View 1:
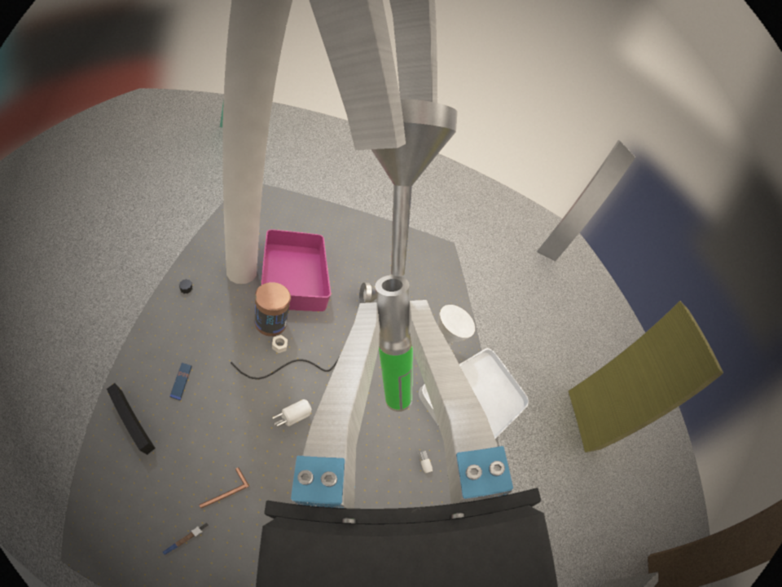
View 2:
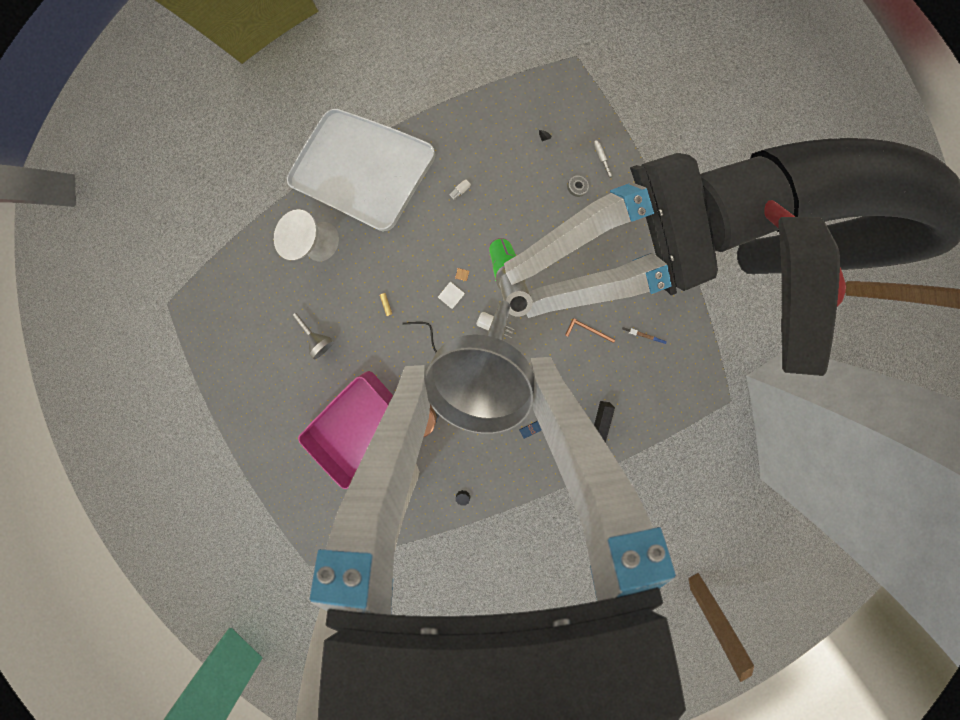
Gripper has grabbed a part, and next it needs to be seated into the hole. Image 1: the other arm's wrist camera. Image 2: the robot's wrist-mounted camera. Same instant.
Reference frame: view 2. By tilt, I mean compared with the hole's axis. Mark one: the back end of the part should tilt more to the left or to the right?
right
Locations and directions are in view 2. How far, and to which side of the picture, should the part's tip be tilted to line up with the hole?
13.0° to the left
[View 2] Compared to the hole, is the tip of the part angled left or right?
Right.
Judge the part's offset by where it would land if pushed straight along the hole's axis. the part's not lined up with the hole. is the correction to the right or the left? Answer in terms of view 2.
to the right
